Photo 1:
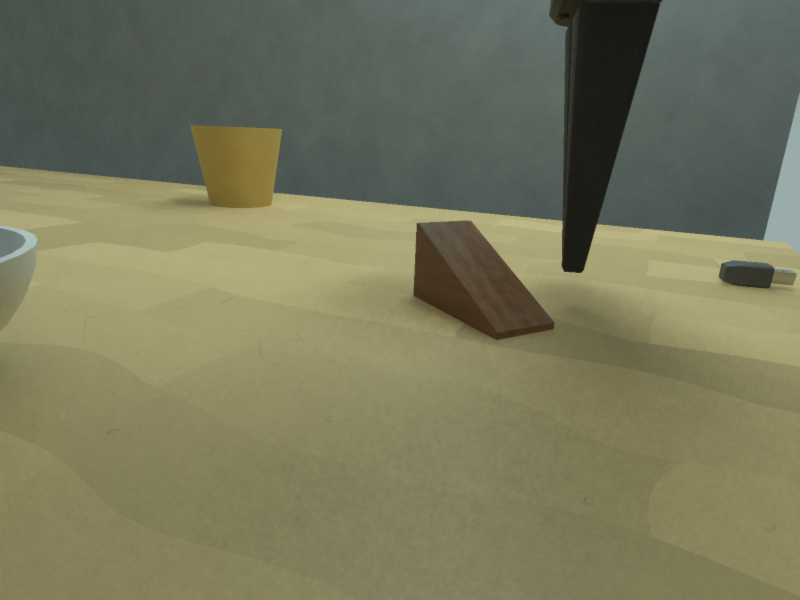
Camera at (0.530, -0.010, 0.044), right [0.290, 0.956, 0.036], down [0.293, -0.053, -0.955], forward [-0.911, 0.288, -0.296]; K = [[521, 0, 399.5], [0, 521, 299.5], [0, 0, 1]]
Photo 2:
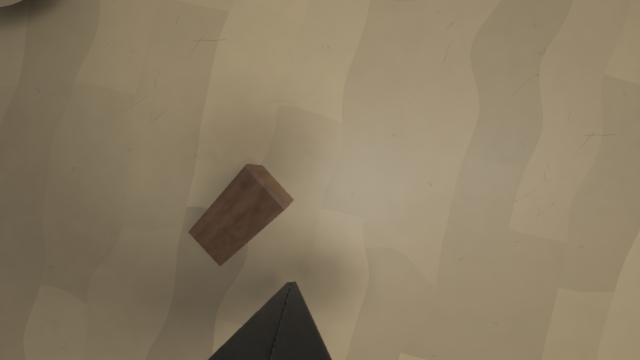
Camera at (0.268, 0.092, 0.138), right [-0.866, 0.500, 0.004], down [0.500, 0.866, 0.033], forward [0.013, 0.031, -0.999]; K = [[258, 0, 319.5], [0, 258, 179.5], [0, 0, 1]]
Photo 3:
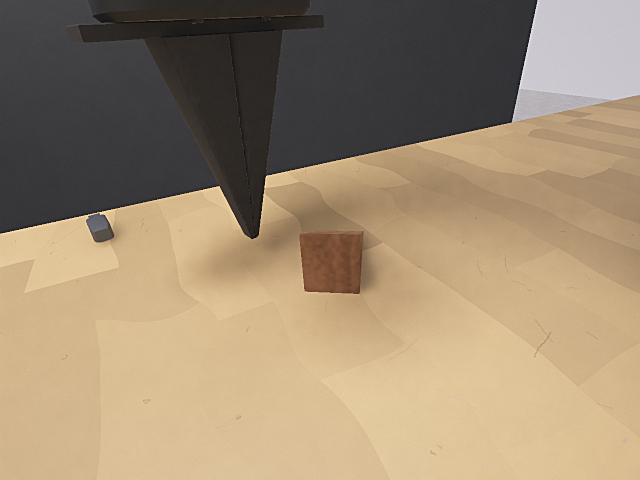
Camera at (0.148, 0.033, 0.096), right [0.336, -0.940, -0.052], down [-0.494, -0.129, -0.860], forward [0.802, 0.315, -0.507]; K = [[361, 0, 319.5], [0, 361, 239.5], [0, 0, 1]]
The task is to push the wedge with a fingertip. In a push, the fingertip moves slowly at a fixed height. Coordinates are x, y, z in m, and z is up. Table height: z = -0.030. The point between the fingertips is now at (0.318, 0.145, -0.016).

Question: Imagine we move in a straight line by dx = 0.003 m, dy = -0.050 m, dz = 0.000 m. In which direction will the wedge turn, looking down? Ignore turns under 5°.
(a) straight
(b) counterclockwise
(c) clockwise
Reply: c

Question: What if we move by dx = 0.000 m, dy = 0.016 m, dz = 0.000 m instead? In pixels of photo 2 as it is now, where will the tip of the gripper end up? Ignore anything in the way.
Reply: (305, 311)

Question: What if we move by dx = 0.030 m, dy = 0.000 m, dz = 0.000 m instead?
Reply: (249, 312)

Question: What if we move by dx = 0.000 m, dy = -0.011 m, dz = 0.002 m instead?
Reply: (282, 274)
